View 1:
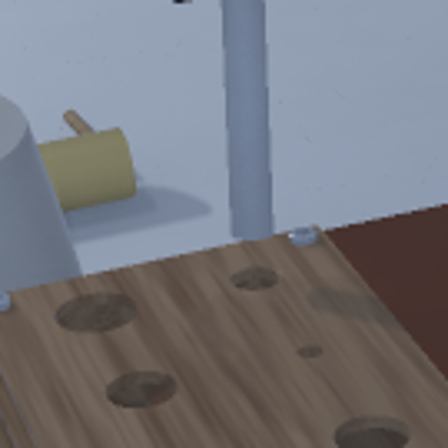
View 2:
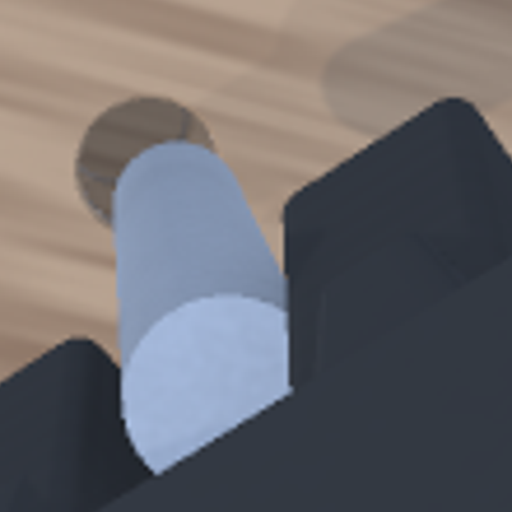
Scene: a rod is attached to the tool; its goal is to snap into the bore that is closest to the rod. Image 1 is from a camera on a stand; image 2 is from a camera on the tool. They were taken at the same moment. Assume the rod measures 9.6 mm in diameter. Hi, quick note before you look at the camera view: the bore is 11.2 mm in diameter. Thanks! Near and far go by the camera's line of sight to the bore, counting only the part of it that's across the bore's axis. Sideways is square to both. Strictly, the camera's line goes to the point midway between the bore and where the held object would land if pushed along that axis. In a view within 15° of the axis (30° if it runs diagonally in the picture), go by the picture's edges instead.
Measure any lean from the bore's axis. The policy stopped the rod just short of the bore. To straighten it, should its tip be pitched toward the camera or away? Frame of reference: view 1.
Its tip should be pitched away from the camera.
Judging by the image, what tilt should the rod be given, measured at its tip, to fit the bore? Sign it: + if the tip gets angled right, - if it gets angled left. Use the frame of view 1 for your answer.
3°
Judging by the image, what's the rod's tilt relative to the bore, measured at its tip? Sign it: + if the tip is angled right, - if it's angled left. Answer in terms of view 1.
-3°
